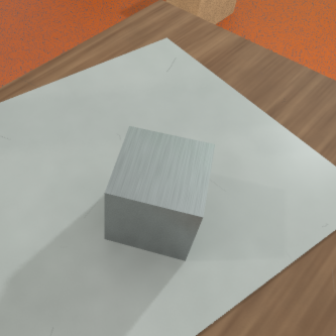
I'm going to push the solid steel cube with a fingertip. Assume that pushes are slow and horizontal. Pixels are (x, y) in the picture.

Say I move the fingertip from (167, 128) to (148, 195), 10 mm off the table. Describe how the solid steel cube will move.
It slides, and turns counterclockwise by about 10° (seen from above).
